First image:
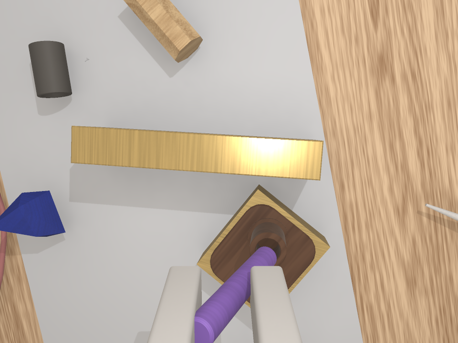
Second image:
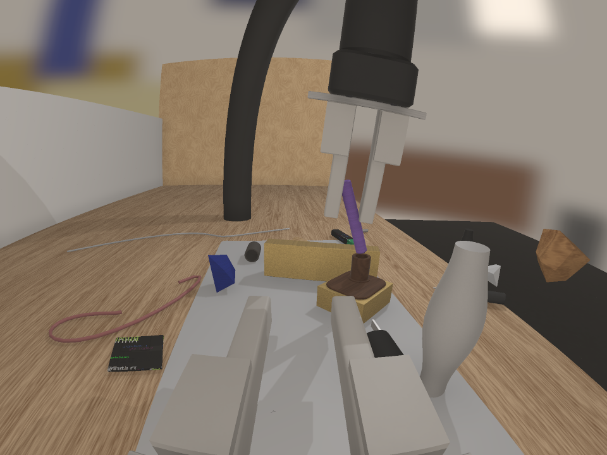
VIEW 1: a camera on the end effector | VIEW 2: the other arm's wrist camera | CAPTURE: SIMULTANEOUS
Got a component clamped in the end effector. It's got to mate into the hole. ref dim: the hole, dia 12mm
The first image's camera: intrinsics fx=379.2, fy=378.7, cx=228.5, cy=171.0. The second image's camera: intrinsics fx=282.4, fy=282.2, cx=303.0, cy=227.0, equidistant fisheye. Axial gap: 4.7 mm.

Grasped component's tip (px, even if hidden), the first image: [266, 256]
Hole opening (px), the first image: [267, 250]
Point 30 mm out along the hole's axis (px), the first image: [267, 273]
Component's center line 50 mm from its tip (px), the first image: [222, 306]
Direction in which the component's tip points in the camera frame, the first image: [0.40, -0.15, 0.90]
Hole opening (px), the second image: [361, 256]
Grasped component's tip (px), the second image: [361, 251]
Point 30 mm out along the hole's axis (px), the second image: [364, 225]
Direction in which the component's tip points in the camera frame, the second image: [0.27, 0.92, 0.28]
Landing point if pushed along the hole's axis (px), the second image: [361, 256]
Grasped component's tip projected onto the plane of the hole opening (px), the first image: [266, 253]
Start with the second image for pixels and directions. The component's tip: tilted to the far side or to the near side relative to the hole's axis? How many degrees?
Far side, 6 degrees
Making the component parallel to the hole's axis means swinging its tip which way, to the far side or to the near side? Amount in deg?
Near side, 6 degrees
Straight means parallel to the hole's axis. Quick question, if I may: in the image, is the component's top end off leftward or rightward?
It is off 17° leftward.
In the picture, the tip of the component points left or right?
right
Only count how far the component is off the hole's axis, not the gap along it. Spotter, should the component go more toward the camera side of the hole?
No
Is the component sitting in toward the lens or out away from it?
in
